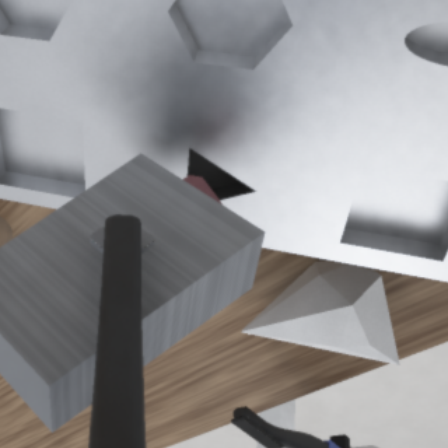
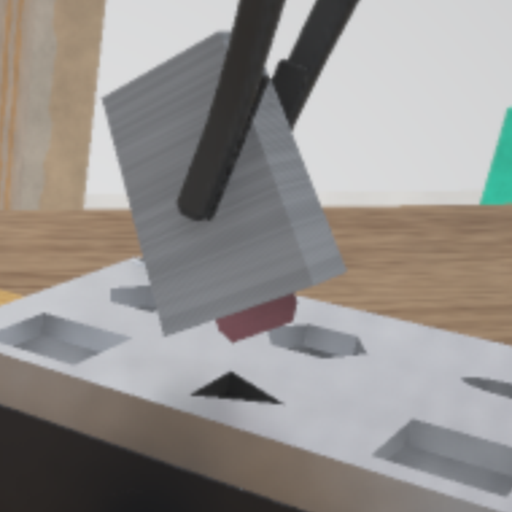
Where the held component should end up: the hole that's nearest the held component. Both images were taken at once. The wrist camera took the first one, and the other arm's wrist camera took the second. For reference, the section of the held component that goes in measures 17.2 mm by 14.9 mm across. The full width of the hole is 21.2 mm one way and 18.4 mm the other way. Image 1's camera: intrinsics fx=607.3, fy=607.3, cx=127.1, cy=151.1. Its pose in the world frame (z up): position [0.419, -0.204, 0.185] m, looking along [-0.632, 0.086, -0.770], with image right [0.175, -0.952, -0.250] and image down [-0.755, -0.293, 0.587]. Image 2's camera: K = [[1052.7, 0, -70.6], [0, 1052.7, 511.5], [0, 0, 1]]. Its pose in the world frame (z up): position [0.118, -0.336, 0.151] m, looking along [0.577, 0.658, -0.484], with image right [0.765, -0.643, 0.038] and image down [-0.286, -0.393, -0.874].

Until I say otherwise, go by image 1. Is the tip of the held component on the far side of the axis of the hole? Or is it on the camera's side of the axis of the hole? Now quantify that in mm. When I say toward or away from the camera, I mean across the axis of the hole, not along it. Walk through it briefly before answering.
Image 1: tip at (211, 206), hole at (209, 183)
Image 2: tip at (261, 332), hole at (234, 389)
Let g be the gap along the axis, d the offset away from image 1's camera, and s the offset to the right in image 1
s ≈ 1.6 mm
In image 1 it looks 5.2 mm out along the axis: 0.64 g + 0.76 d - 0.01 s = 5.2
In image 2 it looks 13.4 mm out along the axis: 0.93 g - 0.32 d - 0.16 s = 13.4
Solving: g = 13.2 mm, d = -4.3 mm
So: camera's side, 4.3 mm

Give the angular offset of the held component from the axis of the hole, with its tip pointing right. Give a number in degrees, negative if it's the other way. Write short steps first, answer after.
Tip at (211, 206)
50 mm back along its center line: (45, 321)
If it were straight, that would be at (170, 392)
The difference has a component of 140.5 px left
At about 5.39 px/mm, that's 140.5 / 5.39 = 26.1 mm
Its back end leans asin(26.1 / 50) = 31° that way, so its tip points right
So: 31

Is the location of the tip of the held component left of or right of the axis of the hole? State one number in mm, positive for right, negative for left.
1.6
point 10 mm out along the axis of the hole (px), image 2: (242, 347)
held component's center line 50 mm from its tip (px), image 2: (189, 112)
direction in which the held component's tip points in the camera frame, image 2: [0.34, 0.93, 0.11]
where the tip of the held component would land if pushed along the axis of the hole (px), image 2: (250, 387)
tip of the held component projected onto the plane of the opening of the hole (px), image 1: (218, 172)
